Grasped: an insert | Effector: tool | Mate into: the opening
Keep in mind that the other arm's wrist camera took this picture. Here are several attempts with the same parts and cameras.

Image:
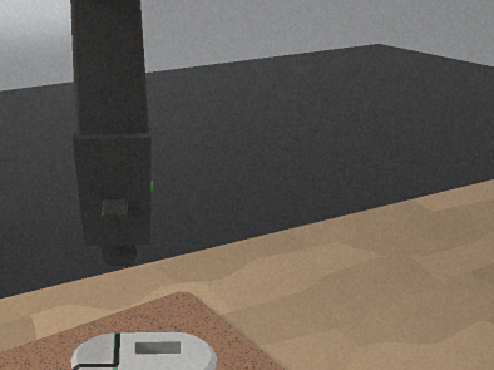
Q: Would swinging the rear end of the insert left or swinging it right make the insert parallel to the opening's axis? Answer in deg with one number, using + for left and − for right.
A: 0

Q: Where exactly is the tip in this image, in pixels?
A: (119, 263)

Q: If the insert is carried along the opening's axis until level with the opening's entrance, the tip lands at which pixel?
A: (120, 274)

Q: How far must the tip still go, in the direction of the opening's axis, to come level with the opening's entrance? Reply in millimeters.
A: 2 mm

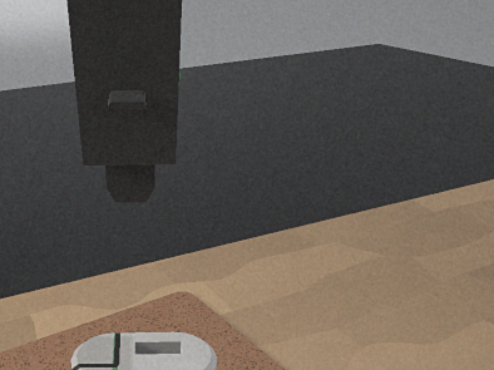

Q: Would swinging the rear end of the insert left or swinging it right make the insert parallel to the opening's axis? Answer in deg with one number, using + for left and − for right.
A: 0

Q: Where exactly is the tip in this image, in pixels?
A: (131, 200)

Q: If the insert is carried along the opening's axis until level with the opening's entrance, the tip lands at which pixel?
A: (135, 333)

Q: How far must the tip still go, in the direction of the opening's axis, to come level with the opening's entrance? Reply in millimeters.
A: 25 mm

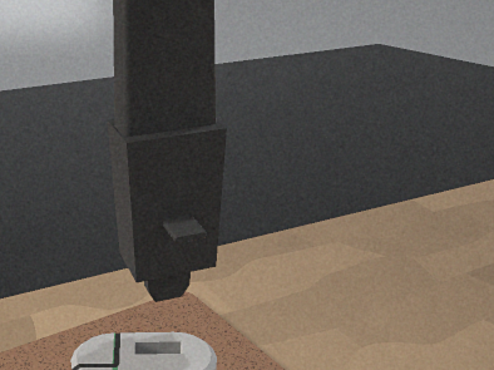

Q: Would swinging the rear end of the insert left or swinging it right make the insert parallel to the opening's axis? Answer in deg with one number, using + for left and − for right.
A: -1

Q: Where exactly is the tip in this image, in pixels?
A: (167, 296)

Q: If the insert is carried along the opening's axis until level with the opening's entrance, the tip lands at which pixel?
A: (166, 343)

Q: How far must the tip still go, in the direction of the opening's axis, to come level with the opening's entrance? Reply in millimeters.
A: 10 mm

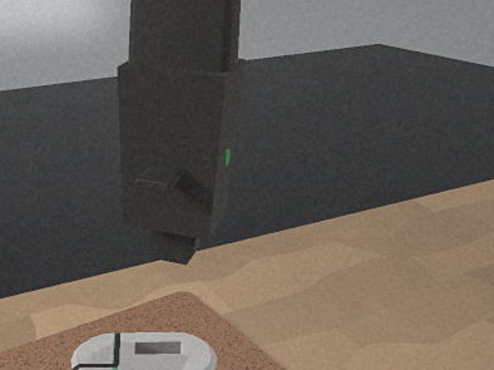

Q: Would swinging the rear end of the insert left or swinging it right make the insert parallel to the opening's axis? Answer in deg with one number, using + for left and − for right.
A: 1

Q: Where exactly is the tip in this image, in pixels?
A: (173, 259)

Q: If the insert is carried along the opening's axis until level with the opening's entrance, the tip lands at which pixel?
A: (171, 346)

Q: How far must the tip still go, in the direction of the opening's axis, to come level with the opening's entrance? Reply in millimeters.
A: 17 mm

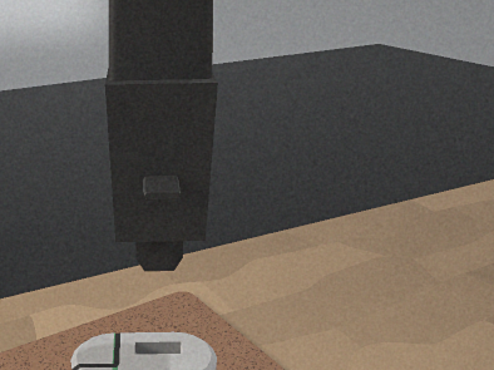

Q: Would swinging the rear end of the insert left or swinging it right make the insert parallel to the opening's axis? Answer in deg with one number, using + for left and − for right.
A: 0

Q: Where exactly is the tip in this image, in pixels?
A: (159, 268)

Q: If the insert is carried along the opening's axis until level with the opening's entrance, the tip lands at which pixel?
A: (158, 347)

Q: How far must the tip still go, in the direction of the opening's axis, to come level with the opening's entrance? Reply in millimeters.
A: 16 mm

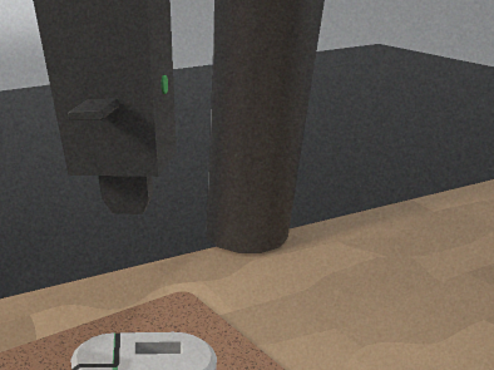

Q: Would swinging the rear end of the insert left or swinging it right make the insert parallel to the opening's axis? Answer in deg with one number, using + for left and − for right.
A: -5

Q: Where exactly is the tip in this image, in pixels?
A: (129, 211)

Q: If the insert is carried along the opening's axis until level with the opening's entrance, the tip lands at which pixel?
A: (133, 347)

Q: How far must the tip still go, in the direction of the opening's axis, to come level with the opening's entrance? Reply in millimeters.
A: 25 mm

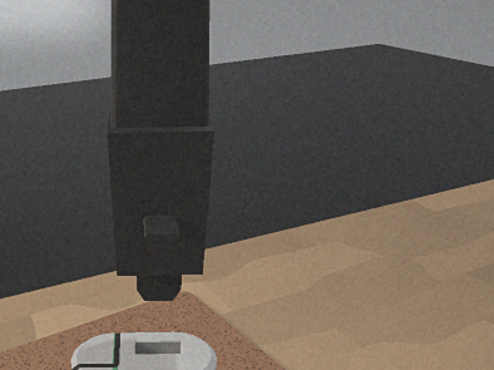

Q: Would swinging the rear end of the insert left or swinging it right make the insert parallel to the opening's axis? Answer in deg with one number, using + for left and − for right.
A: 0

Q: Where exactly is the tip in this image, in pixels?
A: (158, 298)

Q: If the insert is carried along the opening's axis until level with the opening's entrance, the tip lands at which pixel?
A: (158, 347)

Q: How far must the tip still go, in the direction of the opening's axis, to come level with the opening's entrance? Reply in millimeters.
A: 10 mm

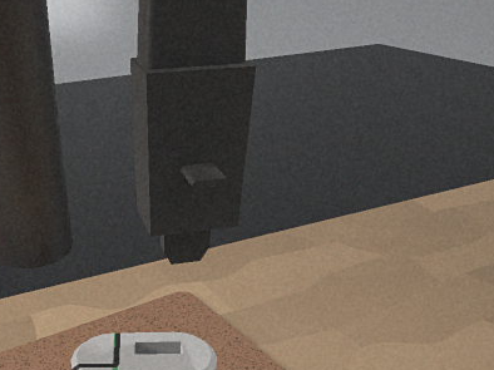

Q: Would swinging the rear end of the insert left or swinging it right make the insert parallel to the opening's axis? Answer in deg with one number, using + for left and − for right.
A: 0

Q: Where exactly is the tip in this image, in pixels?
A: (184, 260)

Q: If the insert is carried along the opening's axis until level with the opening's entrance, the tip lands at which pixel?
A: (181, 346)

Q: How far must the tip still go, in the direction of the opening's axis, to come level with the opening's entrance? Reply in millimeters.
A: 17 mm
